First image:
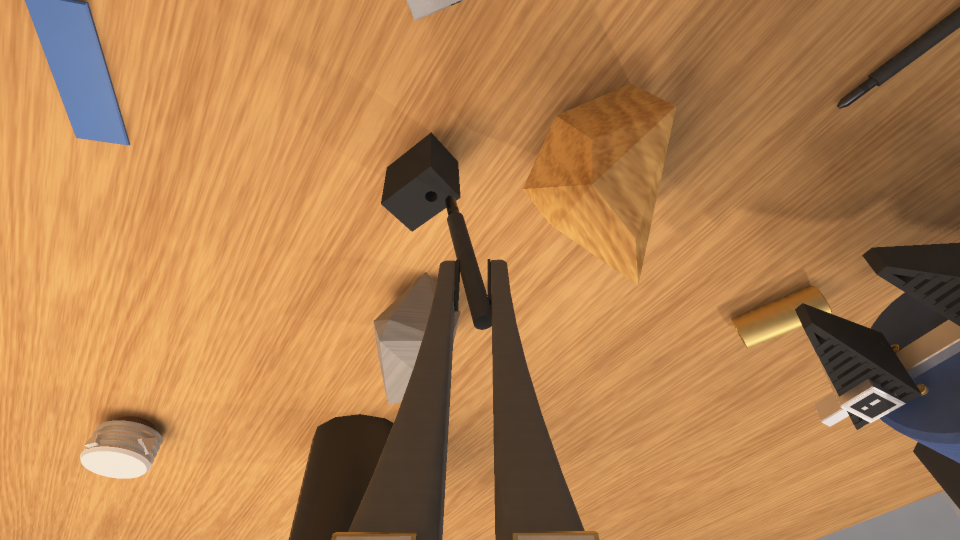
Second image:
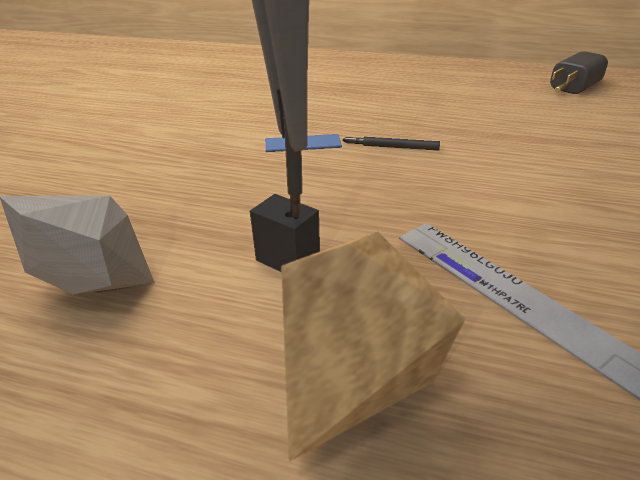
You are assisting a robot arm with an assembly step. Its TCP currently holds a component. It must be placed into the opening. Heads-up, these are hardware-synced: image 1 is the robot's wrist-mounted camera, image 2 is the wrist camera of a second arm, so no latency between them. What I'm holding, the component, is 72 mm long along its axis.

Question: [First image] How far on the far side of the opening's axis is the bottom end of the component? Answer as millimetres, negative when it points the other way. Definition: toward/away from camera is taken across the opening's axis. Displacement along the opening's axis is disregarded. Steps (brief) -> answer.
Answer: The first image: tip at [449, 197], opening at [431, 196]
The second image: tip at [296, 217], opening at [290, 214]
Let g be the gap along the axis, d the offset away from the first image's camera, and s the offset to the right in the first image
s ≈ 7.7 mm
In the first image it looks 0.1 mm out along the axis: 0.54 g + 0.84 d - 0.03 s = 0.1
In the second image it looks -1.8 mm out along the axis: 0.83 g - 0.09 d - 0.55 s = -1.8
Solving: g = 2.8 mm, d = -1.4 mm
So: -1.4

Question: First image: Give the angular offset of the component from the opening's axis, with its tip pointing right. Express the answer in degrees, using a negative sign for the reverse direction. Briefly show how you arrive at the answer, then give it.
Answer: Tip at [449, 197]
50 mm back along its center line: [471, 275]
If it were straight, that would be at [452, 275]
The difference has a component of 19.2 px right
At about 2.87 px/mm, that's 19.2 / 2.87 = 6.7 mm
Its back end leans asin(6.7 / 50) = 8° that way, so its tip points left
So: -8

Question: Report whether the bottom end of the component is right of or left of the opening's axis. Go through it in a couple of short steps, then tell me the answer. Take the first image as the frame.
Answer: Tip at [449, 197], opening at [431, 196]
Gap along the axis ≈ 2.7 mm
Pushed straight in, it lands at [449, 194]
Its miss has a component of 17.9 px right
Scale that way ≈ 2.33 px/mm
Offset = 17.9 / 2.33 = 7.7 mm
So: right
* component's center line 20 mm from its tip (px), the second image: [294, 184]
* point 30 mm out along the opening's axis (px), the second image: [286, 159]
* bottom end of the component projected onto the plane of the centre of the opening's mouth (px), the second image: [296, 222]
